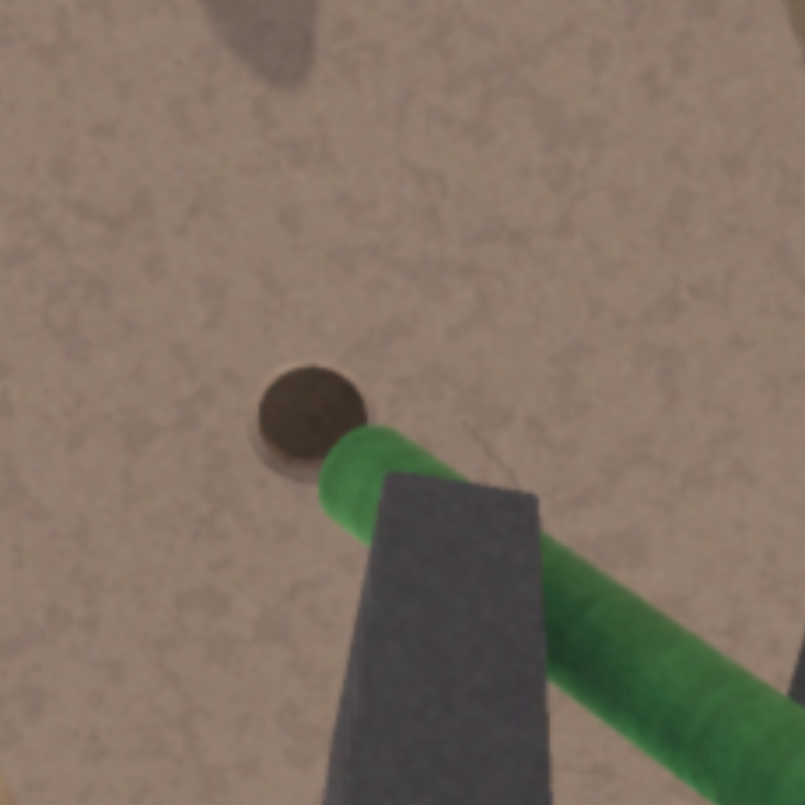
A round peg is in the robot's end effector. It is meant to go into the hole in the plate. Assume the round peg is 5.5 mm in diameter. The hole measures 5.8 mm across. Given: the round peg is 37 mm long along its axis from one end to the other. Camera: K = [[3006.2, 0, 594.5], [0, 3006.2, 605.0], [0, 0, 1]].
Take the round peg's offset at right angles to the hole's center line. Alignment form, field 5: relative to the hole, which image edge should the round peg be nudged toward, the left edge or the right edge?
Left edge
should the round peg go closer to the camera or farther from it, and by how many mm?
farther from the camera, 1.2 mm
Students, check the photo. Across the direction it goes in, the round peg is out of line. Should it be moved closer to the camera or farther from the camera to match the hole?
Farther
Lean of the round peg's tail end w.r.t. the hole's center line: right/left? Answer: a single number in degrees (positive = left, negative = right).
-31
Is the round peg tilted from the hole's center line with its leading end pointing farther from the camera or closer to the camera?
closer
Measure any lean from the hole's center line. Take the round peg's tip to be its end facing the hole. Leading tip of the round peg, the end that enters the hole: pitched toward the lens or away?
Toward the lens
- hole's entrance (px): (312, 422)
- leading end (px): (366, 476)
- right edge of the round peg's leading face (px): (413, 466)
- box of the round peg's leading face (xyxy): [318, 424, 413, 527]
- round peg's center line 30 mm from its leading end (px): (738, 741)
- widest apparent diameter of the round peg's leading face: 111 px
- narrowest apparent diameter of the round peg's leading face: 86 px
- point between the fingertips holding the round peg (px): (649, 662)
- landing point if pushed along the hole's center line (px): (366, 402)
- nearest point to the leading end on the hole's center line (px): (308, 497)
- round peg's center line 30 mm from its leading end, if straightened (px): (366, 730)
